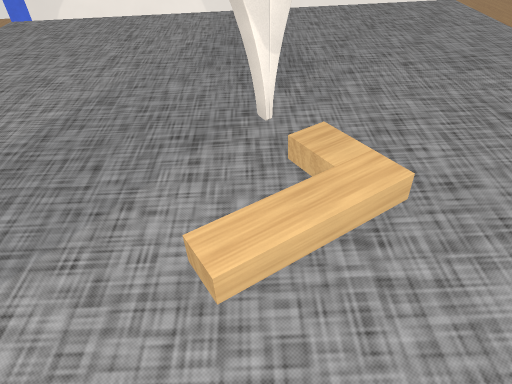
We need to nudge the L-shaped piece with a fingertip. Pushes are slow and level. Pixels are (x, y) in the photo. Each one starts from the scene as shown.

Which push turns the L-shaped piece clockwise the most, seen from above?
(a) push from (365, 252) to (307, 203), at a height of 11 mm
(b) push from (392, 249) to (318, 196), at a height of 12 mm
(a)
